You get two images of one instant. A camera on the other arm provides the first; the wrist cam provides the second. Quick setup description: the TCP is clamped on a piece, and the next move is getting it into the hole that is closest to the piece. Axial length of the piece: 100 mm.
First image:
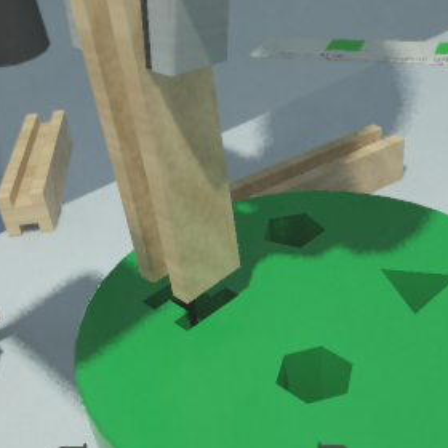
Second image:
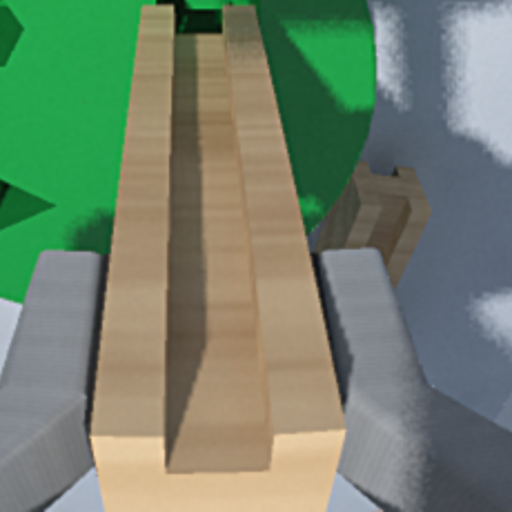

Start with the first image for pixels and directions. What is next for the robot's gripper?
Shift the piece 1.5 mm left and 1.6 mm away from the camera. Then push it straight in.
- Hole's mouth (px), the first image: (190, 298)
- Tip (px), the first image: (190, 271)
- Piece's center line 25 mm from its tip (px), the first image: (176, 204)
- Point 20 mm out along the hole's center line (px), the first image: (181, 249)
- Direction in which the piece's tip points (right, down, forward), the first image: [0.13, 0.78, 0.61]
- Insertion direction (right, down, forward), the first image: [0.10, 0.79, 0.60]
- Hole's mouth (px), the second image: (207, 29)
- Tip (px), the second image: (198, 55)
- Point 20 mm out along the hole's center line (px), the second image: (209, 73)
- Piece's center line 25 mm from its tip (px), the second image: (200, 117)
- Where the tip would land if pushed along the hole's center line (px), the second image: (198, 30)
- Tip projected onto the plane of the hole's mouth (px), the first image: (195, 300)
